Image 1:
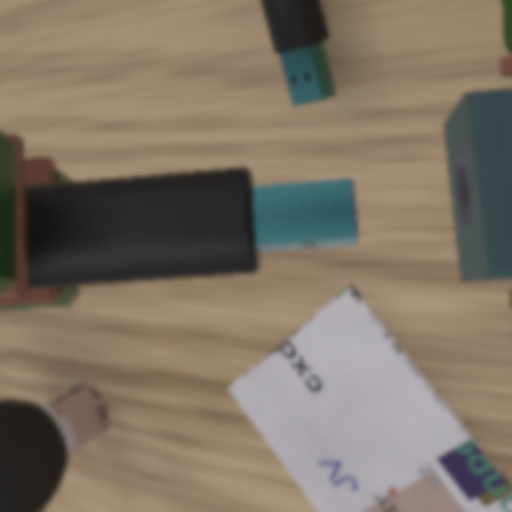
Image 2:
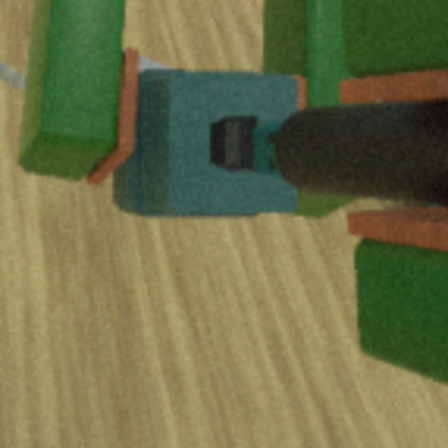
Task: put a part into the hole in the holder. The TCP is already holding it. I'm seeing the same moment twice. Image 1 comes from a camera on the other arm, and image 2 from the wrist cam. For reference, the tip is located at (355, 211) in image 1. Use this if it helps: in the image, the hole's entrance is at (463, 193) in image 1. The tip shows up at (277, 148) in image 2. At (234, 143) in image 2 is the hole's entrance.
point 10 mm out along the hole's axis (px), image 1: (375, 200)
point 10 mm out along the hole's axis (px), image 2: (263, 143)
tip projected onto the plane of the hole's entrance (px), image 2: (240, 148)
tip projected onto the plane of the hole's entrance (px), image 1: (463, 203)

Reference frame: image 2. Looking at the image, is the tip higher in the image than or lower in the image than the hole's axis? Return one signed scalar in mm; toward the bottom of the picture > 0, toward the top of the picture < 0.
0.7

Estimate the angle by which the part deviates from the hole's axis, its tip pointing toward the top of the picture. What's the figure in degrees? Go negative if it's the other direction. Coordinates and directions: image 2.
0

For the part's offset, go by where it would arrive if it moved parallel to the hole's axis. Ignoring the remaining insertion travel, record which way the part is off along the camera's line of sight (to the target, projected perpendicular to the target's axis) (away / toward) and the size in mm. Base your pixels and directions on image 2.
Away, 1.1 mm
